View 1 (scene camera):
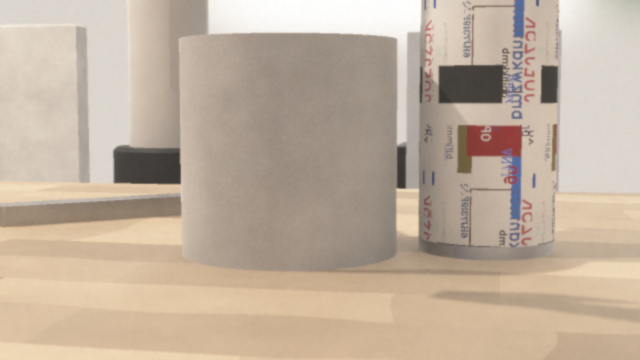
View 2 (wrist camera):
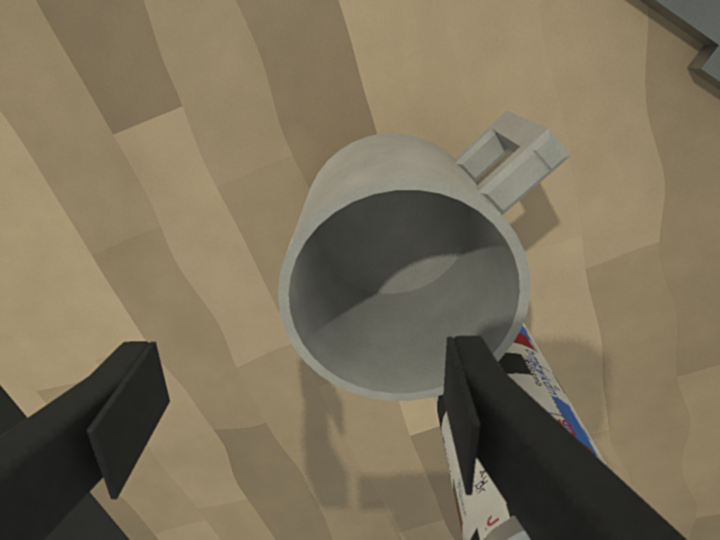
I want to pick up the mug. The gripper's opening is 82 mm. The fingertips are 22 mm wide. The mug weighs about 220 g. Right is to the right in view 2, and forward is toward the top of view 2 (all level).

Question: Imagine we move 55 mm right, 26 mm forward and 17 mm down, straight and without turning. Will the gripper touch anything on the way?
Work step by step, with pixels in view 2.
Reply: Path of the gripper's tip: (303, 369) to (489, 265)
Height above the table: 108 mm to 91 mm
Nothing is in the way.
Answer: No

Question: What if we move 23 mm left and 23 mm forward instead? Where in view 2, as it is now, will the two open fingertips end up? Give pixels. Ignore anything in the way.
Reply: (66, 301) and (367, 295)

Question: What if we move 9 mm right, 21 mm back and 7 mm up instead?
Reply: (197, 445) and (473, 441)

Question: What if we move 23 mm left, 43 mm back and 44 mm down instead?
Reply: (166, 391) and (364, 388)

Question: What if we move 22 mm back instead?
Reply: (176, 429) and (439, 425)
